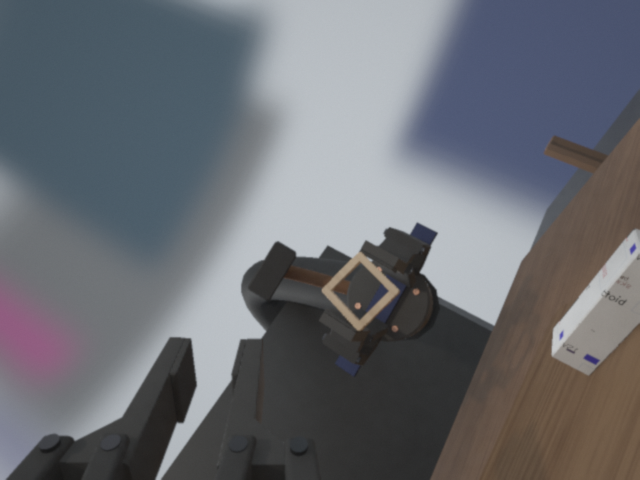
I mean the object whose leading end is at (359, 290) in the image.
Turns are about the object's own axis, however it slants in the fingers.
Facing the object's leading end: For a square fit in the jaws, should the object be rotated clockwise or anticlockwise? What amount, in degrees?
anticlockwise, 15°

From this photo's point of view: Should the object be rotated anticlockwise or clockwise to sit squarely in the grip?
anticlockwise

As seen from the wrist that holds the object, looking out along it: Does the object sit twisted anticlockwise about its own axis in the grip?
yes
